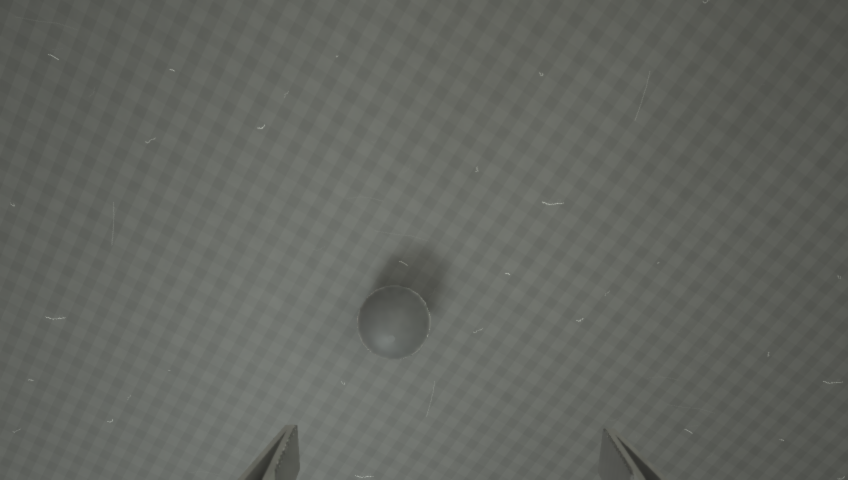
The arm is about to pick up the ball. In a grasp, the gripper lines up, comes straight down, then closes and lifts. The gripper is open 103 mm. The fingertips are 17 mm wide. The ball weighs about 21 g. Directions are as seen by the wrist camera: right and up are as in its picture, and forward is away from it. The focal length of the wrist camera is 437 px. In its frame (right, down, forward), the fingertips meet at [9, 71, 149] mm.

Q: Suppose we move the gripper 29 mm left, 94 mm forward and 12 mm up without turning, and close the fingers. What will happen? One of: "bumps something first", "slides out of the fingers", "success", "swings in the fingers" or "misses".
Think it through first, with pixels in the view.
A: Open fingertips: [296, 344] and [480, 346]
Their height above the table: 24 mm
Way in: clear.
The fingers overlap it by 17 mm from their tips.
Width at the pads: 37 mm
Once gripped, the pads press on it about 20° from head-on.
Weight: about 21 g
Center of mass: [394, 322], 12 mm horizontally from the middle of where it's gripped
The pads can hold that.
Answer: success
